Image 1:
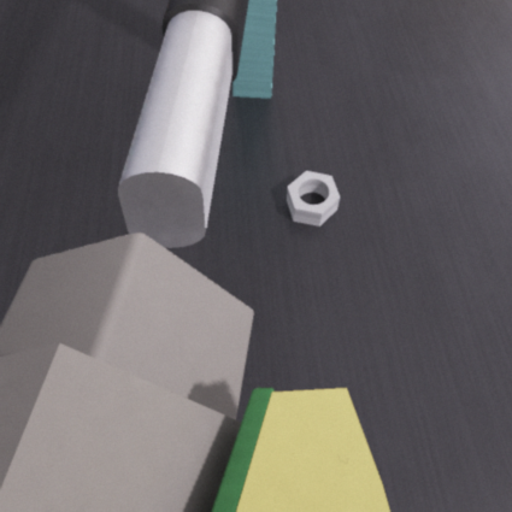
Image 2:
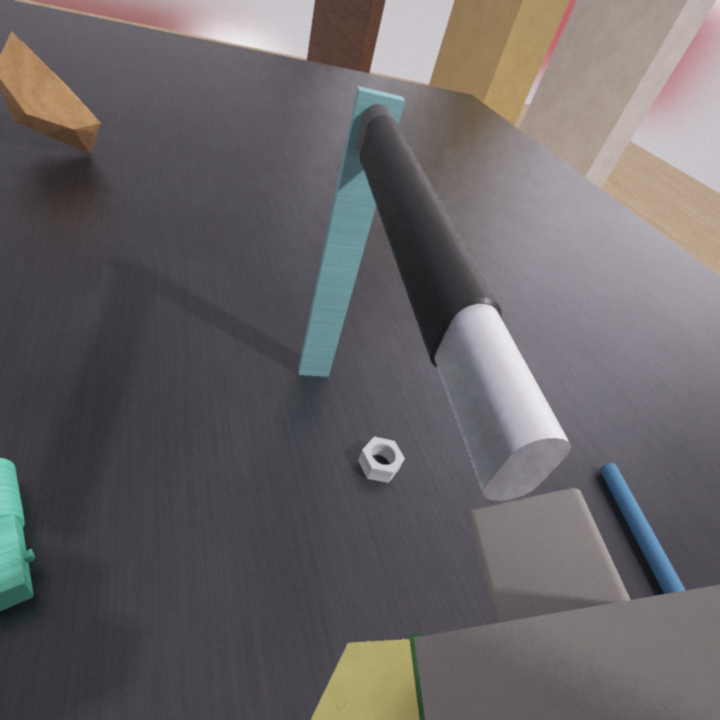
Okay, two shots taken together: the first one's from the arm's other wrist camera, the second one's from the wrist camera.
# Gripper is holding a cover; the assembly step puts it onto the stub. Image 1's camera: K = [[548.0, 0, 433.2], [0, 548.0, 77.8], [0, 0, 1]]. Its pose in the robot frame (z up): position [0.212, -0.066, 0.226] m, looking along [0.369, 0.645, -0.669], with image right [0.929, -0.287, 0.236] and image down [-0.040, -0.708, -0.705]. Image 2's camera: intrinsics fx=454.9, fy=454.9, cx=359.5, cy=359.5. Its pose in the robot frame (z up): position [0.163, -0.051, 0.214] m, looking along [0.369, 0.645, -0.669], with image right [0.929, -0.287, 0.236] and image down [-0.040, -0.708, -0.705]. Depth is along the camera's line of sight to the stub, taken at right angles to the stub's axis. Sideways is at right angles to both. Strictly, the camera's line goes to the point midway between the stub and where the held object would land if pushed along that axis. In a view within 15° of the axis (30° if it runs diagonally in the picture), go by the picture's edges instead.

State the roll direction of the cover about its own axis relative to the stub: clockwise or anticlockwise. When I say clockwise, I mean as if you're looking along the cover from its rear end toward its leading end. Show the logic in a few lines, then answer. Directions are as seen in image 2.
Across its leading end, its midline runs from (478, 543) to (578, 523)
Matched to the stub, that would run from (482, 531) to (571, 535)
So it's rolled about 32° anticlockwise
Answer: anticlockwise
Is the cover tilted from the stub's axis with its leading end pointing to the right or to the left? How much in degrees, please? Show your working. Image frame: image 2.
Leading end at (527, 533)
10 mm back along its center line: (556, 617)
If it were straight, that would be at (561, 617)
The difference has a component of 4.9 px to the left
At about 8.88 px/mm, that's 4.9 / 8.88 = 0.6 mm
Its rear end leans asin(0.6 / 10) = 3° that way, so its leading end points to the right
Answer: 3° right
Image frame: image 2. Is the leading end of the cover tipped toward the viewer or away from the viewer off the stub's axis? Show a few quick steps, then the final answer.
Leading end at (527, 533)
10 mm back along its center line: (556, 617)
If it were straight, that would be at (561, 617)
The difference has a component of 1.1 px toward the viewer
At about 2.03 px/mm, that's 1.1 / 2.03 = 0.5 mm
Its rear end leans asin(0.5 / 10) = 3° that way, so its leading end points away from the viewer
Answer: away
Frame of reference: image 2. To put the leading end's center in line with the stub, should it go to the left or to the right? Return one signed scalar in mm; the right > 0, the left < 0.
2.8
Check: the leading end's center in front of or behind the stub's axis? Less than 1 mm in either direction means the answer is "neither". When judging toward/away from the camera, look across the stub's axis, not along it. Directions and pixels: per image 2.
behind
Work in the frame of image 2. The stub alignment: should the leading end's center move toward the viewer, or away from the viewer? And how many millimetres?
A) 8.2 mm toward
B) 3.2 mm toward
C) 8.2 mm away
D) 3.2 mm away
B
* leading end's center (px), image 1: (153, 287)
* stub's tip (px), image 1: (164, 213)
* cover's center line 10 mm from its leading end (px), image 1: (122, 388)
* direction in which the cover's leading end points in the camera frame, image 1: [-0.07, -0.69, 0.72]
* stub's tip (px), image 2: (524, 471)
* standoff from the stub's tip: 6.6 mm
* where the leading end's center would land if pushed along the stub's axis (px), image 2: (509, 488)
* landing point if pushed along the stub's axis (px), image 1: (165, 232)
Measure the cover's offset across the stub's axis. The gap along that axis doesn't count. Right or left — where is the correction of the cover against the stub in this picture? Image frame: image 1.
Left
